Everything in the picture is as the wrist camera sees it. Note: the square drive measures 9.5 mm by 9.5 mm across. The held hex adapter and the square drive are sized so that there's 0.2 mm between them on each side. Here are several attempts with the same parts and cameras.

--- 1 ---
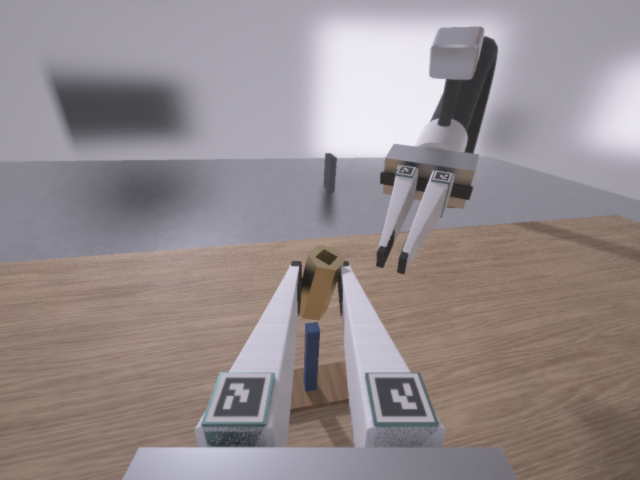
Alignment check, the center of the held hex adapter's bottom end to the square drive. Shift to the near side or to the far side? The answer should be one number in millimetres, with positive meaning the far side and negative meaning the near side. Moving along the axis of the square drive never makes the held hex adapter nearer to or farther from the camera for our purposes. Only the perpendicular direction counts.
-0.1
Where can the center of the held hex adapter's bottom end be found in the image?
x=311, y=308
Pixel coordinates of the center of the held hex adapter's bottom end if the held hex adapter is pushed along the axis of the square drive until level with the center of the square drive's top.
x=310, y=327
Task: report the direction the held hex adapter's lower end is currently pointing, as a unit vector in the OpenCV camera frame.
[-0.20, 0.76, 0.62]
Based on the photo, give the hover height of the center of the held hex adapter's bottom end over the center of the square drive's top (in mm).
17.3 mm

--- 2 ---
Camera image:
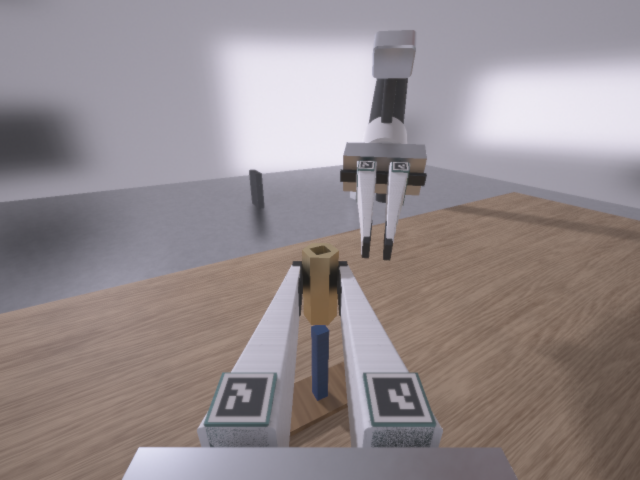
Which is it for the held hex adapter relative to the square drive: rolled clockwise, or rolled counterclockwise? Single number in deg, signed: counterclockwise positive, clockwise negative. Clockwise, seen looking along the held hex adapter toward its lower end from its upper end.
0.0
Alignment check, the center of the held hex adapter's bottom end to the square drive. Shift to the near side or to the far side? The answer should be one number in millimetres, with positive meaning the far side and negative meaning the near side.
0.1
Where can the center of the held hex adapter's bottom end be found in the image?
x=320, y=315
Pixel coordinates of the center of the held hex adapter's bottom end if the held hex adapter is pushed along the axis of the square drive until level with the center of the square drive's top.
x=320, y=328
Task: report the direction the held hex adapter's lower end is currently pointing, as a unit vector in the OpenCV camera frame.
[0.00, 0.91, 0.42]
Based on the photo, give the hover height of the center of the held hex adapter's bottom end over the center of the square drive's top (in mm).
11.1 mm

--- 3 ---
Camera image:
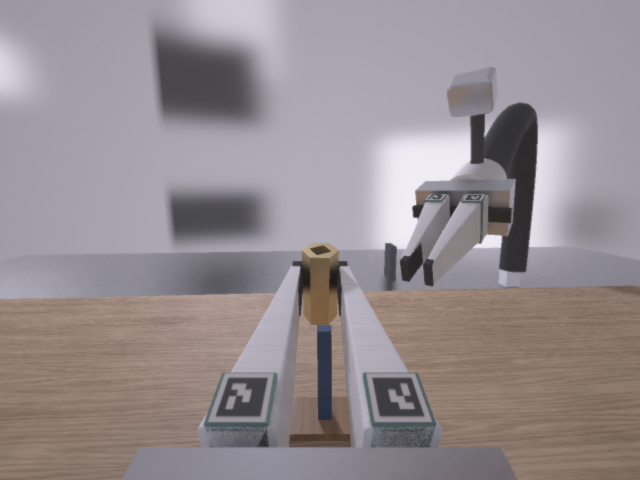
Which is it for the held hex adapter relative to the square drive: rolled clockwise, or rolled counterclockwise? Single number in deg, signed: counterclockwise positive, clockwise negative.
28.3
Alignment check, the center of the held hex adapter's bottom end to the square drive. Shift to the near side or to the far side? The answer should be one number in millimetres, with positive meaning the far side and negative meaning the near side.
-2.2
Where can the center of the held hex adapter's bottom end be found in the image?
x=320, y=315
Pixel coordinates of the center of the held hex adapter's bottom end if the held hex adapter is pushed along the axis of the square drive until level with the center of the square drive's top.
x=320, y=326
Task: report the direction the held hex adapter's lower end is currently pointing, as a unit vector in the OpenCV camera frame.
[0.00, 0.91, 0.42]
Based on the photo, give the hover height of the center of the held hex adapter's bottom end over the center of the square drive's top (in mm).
7.8 mm

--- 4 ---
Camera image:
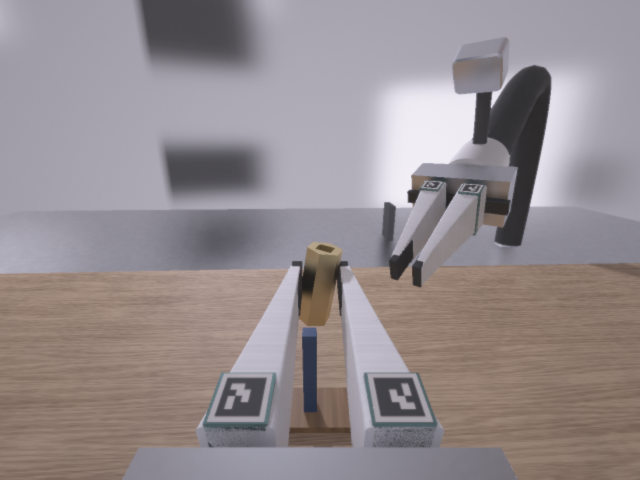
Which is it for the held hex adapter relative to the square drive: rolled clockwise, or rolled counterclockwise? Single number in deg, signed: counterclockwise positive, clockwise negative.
-18.7
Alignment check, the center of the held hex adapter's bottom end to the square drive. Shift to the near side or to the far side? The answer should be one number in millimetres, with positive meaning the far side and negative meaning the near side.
0.0
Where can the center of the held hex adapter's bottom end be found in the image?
x=313, y=317
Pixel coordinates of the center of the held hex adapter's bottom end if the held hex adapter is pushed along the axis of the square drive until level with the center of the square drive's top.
x=313, y=331
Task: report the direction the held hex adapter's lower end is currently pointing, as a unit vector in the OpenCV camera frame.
[-0.16, 0.93, 0.33]
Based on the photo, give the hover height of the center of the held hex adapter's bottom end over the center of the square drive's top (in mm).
11.3 mm

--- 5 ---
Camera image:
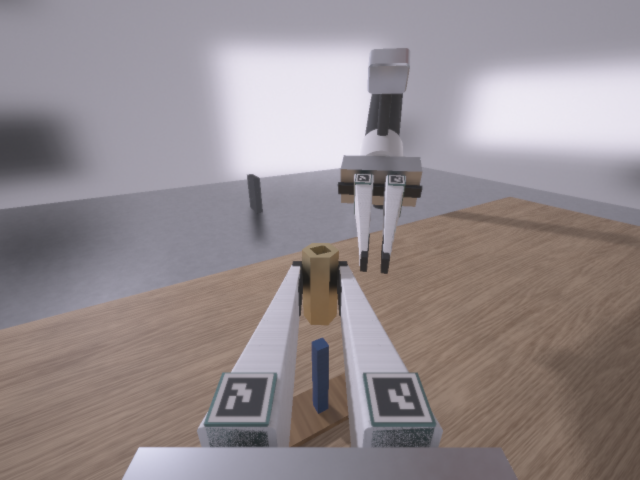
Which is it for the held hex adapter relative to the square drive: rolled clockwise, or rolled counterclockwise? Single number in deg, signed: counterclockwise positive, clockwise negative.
0.0
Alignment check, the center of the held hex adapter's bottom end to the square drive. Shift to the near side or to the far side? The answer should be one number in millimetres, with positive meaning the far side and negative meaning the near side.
0.0
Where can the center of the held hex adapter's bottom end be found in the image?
x=320, y=315
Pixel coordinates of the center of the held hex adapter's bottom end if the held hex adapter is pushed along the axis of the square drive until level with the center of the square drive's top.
x=320, y=343
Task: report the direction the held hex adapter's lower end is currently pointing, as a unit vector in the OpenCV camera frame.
[-0.01, 0.91, 0.41]
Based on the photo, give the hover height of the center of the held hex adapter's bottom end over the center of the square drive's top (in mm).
24.2 mm
